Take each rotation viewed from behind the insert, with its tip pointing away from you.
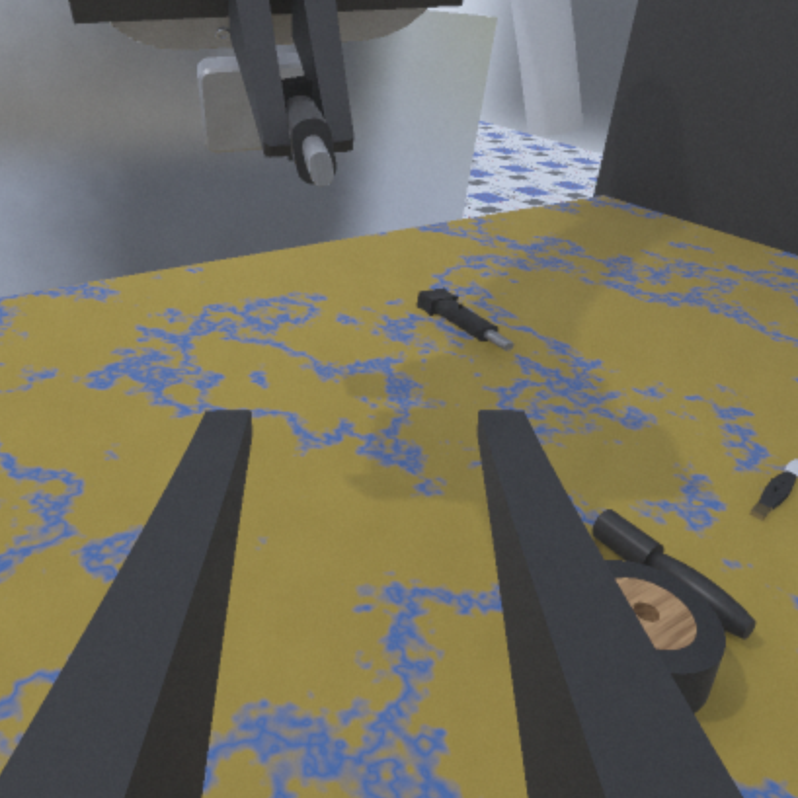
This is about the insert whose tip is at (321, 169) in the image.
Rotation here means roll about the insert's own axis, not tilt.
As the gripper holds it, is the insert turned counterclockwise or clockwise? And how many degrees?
clockwise, 6°
